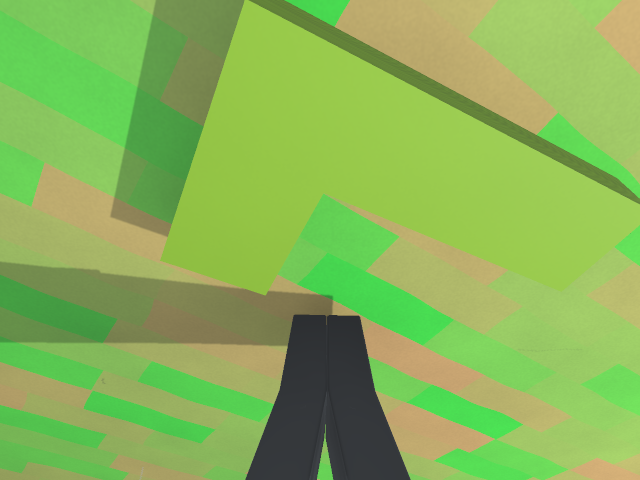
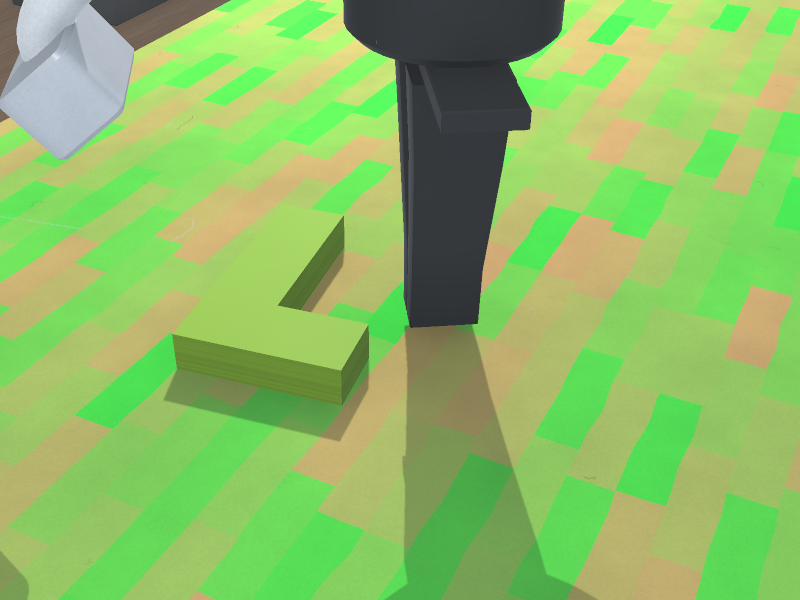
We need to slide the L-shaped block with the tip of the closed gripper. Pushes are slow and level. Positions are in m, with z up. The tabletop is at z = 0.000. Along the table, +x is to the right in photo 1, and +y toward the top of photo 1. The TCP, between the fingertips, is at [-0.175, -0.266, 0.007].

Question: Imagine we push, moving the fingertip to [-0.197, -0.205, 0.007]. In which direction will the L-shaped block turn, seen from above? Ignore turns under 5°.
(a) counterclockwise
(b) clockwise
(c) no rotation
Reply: b

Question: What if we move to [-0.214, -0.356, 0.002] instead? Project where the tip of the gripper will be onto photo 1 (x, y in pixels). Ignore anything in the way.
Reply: [234, 462]

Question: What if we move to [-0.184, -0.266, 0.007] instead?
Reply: [295, 341]

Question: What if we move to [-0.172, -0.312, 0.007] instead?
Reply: [330, 422]

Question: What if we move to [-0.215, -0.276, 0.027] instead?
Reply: [176, 423]
